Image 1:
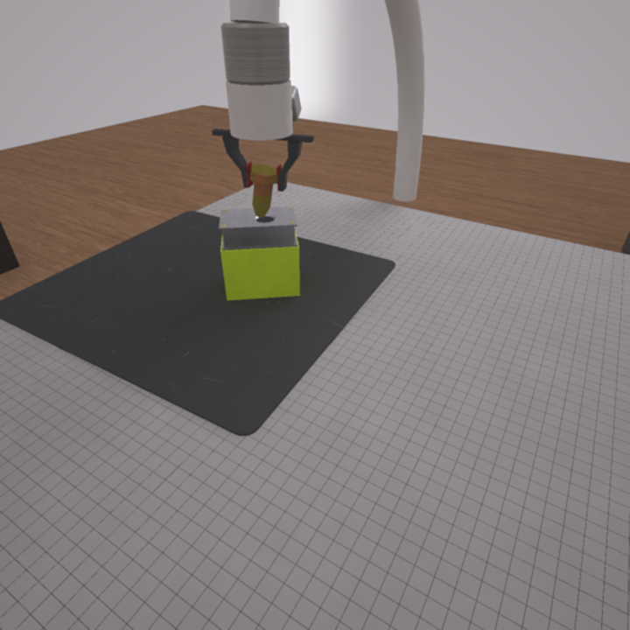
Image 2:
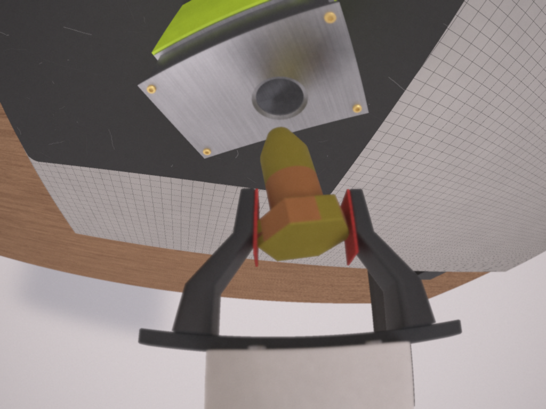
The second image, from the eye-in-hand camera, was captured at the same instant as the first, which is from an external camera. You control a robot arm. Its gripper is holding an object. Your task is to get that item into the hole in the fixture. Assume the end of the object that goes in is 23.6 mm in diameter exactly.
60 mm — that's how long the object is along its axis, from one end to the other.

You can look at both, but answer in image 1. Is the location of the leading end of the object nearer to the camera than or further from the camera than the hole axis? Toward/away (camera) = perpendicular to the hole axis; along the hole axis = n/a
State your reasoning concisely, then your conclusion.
Image 1: tip at (260, 215), hole at (265, 218)
Image 2: tip at (279, 135), hole at (279, 99)
Let g be the gap along the axis, d the offset away from image 1's camera, and s the offset to the right in image 1
s ≈ -6.1 mm
In image 1 it looks 4.3 mm out along the axis: 0.92 g + 0.39 d = 4.3
In image 2 it looks 18.5 mm out along the axis: 0.62 g - 0.73 d - 0.27 s = 18.5
Solving: g = 10.6 mm, d = -14.1 mm
So: Nearer
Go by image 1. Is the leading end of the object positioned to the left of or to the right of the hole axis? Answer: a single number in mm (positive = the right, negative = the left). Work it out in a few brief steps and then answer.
Tip at (260, 215), hole at (265, 218)
Gap along the axis ≈ 10.6 mm
Pushed straight in, it lands at (260, 223)
Its miss has a component of 4.6 px to the left
Scale that way ≈ 0.76 px/mm
Offset = 4.6 / 0.76 = 6.1 mm
So: -6.1
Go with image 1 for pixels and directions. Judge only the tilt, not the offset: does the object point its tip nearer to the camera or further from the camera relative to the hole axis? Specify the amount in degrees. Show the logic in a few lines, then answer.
If it were straight, the object would be seen about 68° from end-on
It's seen about 65° from end-on
Its back end leans 68 - 65 = 3° nearer to the camera, so its tip points further from the camera
So: 3° further
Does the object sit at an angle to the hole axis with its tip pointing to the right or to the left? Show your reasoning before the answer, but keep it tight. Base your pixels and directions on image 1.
Tip at (260, 215)
50 mm back along its center line: (264, 178)
If it were straight, that would be at (257, 176)
The difference has a component of 6.8 px to the right
At about 0.82 px/mm, that's 6.8 / 0.82 = 8.3 mm
Its back end leans asin(8.3 / 50) = 10° that way, so its tip points to the left
So: Left
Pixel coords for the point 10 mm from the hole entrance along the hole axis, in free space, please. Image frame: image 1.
(264, 211)
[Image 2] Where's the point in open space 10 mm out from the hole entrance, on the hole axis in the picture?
(280, 112)
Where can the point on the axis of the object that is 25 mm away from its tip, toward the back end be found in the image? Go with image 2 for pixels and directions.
(289, 173)
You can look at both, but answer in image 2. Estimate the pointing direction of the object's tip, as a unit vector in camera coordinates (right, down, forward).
[-0.17, -0.84, 0.52]
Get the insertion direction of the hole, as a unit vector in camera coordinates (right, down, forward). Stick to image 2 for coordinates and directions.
[0.00, -0.86, 0.52]
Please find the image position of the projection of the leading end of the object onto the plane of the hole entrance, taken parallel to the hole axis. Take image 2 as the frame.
(278, 121)
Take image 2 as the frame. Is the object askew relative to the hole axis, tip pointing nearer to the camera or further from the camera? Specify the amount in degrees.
0°
